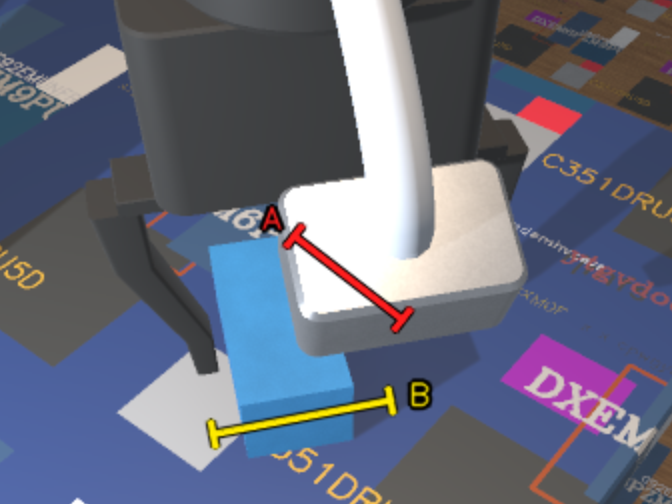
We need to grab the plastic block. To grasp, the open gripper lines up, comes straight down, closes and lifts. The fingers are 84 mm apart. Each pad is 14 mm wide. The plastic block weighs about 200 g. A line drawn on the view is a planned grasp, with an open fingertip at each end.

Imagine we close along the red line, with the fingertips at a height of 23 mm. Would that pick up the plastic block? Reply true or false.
false
